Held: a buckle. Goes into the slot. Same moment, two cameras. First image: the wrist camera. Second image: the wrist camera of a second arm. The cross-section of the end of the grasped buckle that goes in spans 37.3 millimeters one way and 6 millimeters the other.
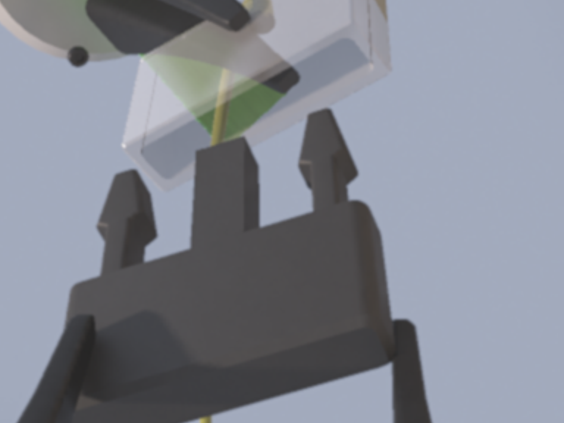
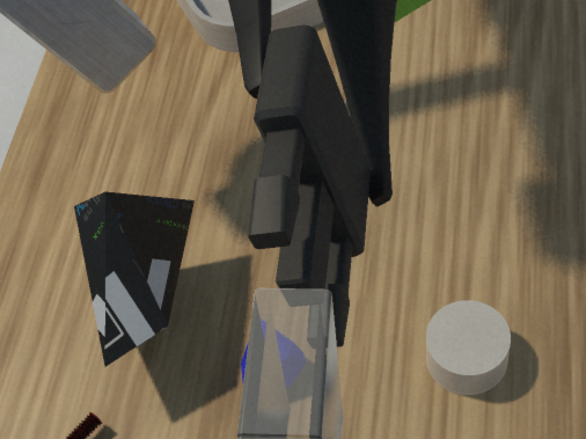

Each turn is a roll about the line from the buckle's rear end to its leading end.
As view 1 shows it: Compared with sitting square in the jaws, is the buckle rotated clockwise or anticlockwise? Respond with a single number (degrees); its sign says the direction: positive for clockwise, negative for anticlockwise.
-19.2
